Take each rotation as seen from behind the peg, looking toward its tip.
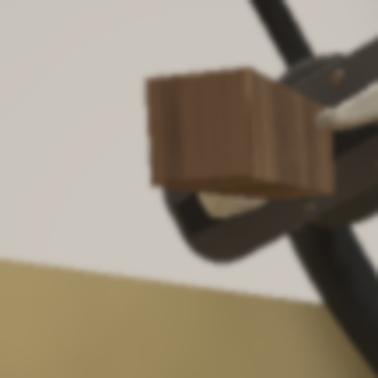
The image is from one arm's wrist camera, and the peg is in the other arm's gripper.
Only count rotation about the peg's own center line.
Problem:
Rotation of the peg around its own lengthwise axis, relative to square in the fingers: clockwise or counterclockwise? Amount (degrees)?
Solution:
counterclockwise, 24°
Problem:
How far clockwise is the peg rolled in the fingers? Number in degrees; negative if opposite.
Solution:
-24
